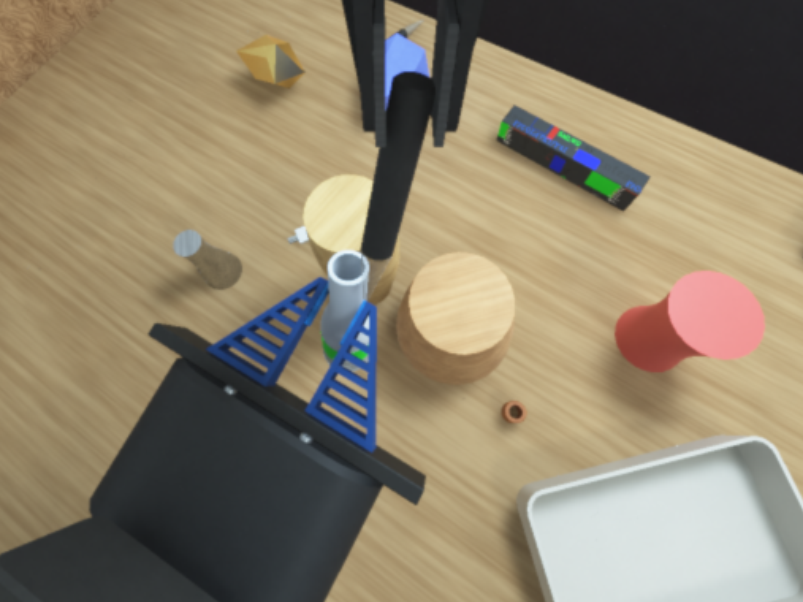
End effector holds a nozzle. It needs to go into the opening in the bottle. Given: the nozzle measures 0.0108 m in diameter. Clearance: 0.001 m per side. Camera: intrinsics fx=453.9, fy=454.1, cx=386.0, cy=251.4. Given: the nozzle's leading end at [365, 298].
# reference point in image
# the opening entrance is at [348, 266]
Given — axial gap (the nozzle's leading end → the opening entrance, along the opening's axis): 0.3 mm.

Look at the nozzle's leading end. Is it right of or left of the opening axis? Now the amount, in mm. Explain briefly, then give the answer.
Tip at [365, 298], opening at [348, 266]
Gap along the axis ≈ 0.3 mm
Pushed straight in, it lands at [365, 299]
Its miss has a component of 18.7 px right
Scale that way ≈ 2.66 px/mm
Offset = 18.7 / 2.66 = 7.0 mm
Final answer: Right, 7.0 mm
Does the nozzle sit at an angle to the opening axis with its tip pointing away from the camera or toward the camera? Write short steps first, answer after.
If it were straight, the nozzle would be seen about 28° from end-on
It's seen about 37° from end-on
Its rear end leans 37 - 28 = 9° away from the camera, so its tip points toward the camera
Final answer: Toward
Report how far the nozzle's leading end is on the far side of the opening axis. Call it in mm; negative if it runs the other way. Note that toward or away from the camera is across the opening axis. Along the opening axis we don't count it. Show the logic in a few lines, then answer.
Tip at [365, 298], opening at [348, 266]
Gap along the axis ≈ 0.3 mm
Pushed straight in, it lands at [365, 299]
Its miss has a component of 31.6 px toward the camera
Scale that way ≈ 2.3 px/mm
Offset = 31.6 / 2.3 = 13.7 mm
Final answer: -13.7
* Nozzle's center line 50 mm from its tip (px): [389, 195]
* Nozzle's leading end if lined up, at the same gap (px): [348, 266]
